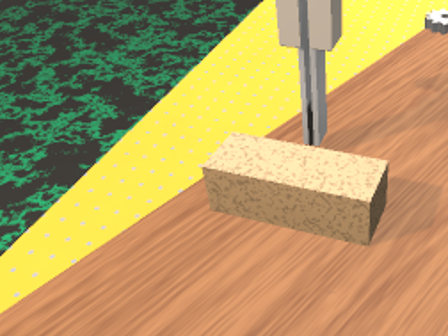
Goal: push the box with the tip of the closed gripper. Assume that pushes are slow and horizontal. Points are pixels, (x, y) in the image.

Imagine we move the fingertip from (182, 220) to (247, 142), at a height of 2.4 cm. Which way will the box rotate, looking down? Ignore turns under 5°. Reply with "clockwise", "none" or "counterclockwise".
clockwise
